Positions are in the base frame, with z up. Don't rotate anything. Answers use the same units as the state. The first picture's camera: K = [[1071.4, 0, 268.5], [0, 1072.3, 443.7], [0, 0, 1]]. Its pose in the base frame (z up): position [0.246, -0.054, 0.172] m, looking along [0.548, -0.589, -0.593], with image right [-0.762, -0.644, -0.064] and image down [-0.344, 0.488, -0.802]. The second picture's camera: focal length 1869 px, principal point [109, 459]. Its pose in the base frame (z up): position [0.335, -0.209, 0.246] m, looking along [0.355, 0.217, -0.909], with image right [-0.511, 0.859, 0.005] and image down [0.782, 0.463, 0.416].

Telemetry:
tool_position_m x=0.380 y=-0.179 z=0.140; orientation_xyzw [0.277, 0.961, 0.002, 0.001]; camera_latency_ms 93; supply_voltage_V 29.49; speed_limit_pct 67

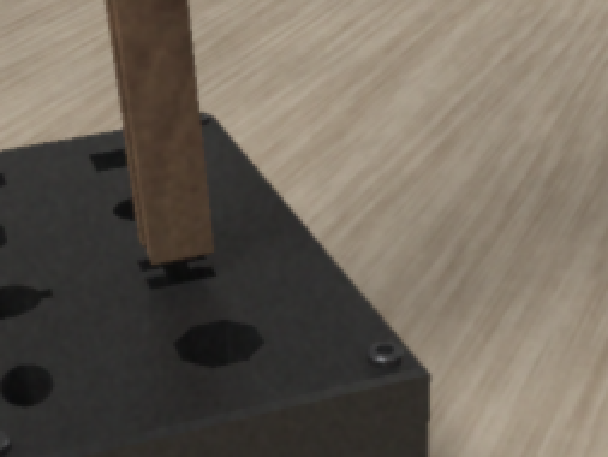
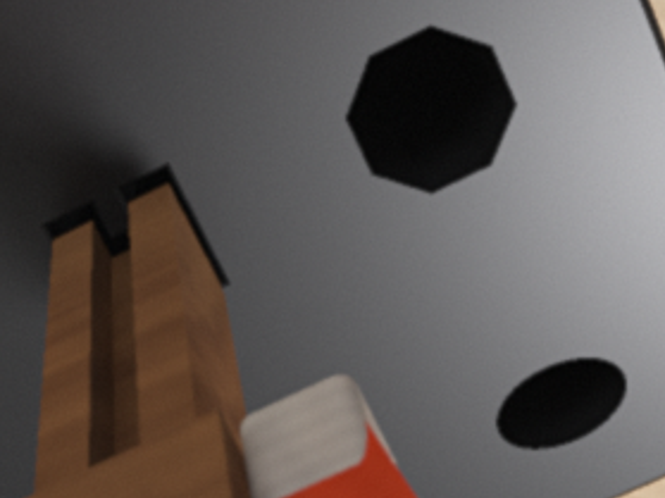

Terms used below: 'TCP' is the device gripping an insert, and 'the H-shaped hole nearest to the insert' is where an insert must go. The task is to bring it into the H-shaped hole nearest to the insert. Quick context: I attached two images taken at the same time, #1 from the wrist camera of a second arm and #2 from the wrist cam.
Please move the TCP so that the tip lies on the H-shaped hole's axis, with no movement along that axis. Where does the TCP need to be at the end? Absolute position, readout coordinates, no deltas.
x=0.380 y=-0.179 z=0.140
